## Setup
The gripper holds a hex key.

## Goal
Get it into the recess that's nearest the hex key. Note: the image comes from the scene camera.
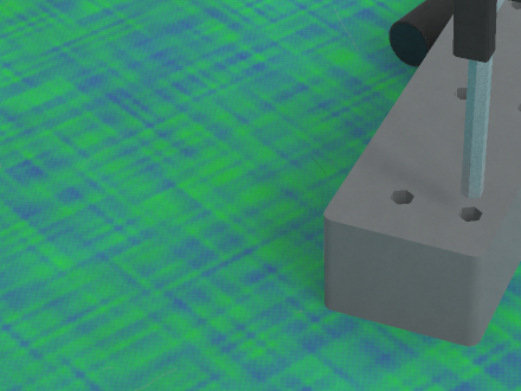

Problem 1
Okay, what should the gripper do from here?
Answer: It's lined up and straight, so push it straight in.
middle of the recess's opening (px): (470, 214)
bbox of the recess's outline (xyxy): [458, 206, 482, 221]
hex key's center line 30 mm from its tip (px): (479, 84)
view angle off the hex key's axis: 52°
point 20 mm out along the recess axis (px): (474, 144)
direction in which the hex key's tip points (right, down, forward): [-0.03, 0.73, 0.68]
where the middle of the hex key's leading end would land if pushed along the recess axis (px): (470, 213)
